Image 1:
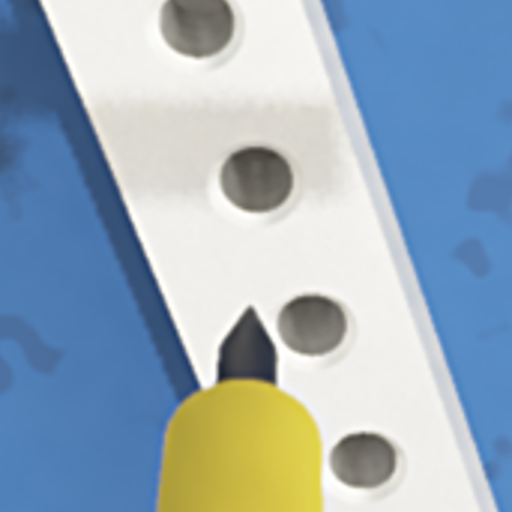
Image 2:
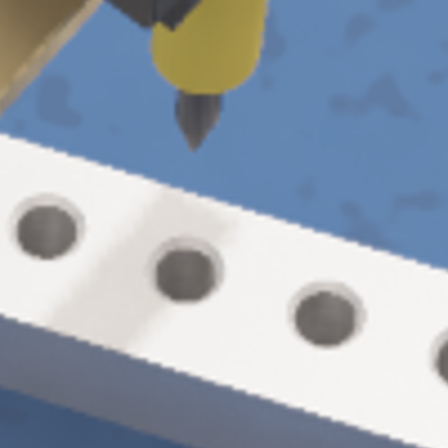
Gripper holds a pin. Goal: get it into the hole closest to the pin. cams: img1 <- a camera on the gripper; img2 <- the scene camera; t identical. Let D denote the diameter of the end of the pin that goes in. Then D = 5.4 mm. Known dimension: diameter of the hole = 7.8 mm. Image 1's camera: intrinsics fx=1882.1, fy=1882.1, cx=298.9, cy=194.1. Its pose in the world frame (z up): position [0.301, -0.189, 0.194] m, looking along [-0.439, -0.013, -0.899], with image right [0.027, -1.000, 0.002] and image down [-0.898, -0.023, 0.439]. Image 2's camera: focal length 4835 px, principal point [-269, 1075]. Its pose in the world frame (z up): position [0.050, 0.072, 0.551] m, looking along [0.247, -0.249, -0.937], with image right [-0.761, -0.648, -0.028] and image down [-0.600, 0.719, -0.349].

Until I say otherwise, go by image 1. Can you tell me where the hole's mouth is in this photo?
[255, 185]
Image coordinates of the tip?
[250, 308]
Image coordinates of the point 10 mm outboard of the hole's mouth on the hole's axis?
[253, 229]
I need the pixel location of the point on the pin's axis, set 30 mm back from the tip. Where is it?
[241, 504]
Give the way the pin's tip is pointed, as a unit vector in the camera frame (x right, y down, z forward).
[0.00, -0.44, 0.90]
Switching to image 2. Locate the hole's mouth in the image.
[185, 271]
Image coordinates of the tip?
[192, 149]
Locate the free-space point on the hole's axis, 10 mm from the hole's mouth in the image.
[190, 230]
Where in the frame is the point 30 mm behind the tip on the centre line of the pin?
[209, 10]
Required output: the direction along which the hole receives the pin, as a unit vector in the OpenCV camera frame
[0.03, 0.35, 0.94]
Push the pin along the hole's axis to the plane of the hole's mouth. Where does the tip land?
[179, 266]
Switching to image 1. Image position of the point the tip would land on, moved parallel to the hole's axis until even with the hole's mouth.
[256, 175]
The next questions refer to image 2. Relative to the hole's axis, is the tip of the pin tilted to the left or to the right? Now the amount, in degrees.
Left, 0.2°
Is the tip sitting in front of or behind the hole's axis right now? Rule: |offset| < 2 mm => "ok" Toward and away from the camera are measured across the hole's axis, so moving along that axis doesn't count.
ok
